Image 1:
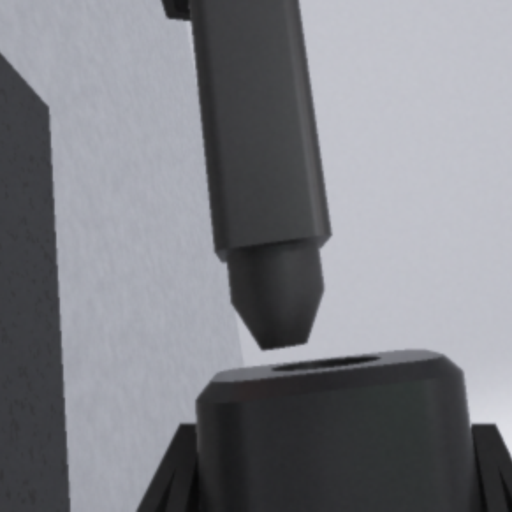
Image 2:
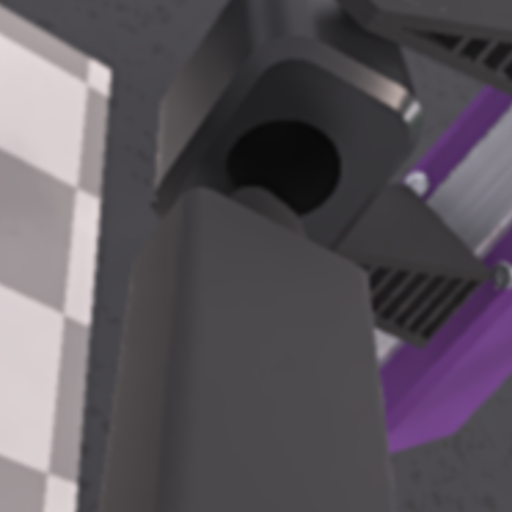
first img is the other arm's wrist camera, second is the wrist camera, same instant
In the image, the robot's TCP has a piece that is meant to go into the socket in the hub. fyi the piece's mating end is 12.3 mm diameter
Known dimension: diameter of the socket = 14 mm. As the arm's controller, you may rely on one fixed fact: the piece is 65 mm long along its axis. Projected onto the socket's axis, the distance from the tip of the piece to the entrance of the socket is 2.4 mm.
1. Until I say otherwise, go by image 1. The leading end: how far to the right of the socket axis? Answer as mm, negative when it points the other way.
-5.1
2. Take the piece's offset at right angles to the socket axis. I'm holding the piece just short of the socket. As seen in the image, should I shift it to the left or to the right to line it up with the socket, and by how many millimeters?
To the right, 5.1 mm
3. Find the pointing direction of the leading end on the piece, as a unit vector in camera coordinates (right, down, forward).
[0.15, 0.95, -0.26]
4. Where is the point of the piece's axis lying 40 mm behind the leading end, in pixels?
x=248, y=52
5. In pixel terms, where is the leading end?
x=284, y=347
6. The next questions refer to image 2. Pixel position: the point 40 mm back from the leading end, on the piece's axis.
x=250, y=471
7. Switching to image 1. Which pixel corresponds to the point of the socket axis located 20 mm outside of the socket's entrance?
x=312, y=204
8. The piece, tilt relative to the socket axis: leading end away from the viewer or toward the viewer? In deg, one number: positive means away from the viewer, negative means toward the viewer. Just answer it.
-0.7
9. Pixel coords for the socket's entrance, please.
x=326, y=363
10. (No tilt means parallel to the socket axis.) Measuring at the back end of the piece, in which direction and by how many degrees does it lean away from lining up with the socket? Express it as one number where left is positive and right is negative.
+2.7°
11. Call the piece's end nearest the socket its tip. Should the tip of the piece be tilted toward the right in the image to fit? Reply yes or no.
no
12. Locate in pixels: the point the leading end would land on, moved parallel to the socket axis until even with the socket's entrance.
x=286, y=367
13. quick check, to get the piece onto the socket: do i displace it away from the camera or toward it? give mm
toward the camera, 1.1 mm
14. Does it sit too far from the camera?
Yes.
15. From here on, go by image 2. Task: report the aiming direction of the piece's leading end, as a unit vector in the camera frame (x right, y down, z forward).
[-0.03, -0.47, 0.88]
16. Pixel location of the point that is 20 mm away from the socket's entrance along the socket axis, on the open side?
x=294, y=273
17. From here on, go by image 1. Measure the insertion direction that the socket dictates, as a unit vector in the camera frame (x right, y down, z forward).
[0.10, 0.96, -0.25]
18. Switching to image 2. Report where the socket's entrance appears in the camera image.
x=283, y=170
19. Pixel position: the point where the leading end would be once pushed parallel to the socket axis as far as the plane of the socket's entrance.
x=250, y=195
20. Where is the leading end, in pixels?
x=251, y=207
